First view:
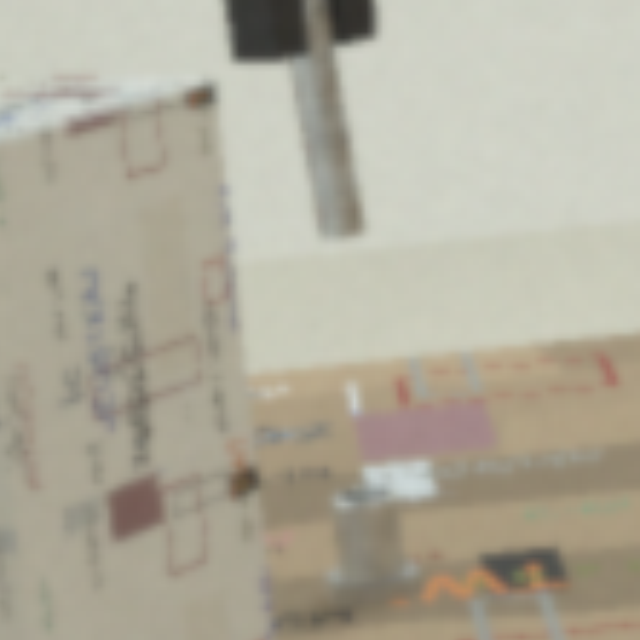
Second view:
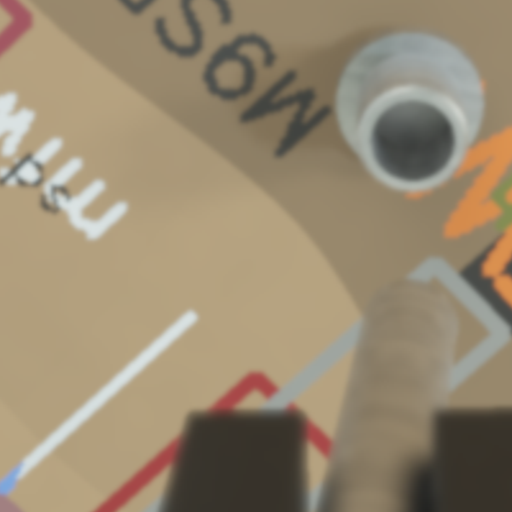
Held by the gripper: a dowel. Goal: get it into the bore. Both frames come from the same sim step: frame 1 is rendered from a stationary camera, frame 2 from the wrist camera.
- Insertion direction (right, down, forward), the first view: [0.09, 0.98, 0.16]
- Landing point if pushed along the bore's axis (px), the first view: (369, 497)

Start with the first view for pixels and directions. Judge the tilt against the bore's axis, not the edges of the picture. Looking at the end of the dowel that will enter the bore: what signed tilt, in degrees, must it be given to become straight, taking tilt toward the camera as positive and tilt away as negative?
3.1°

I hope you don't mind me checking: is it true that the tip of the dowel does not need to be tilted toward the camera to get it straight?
No
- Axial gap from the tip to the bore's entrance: 40.9 mm
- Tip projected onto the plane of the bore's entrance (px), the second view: (400, 161)
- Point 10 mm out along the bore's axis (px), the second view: (415, 174)
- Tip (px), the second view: (409, 324)

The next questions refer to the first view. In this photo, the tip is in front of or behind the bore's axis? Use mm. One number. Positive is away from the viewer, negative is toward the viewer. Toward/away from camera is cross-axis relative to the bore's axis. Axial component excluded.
-2.2

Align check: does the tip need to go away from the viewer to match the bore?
Yes
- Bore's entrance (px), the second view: (412, 141)
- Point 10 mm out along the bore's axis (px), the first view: (358, 430)
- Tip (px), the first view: (343, 233)
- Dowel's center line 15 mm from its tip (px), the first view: (326, 137)

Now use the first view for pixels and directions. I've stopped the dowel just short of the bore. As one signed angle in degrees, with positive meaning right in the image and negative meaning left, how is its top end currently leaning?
-4.1°

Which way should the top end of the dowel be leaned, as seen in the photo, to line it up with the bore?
Right
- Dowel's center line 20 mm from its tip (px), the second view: (390, 428)
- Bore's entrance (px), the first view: (364, 494)

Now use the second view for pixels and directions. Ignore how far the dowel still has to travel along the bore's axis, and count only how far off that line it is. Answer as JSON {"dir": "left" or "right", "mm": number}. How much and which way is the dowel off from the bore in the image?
{"dir": "left", "mm": 1.3}
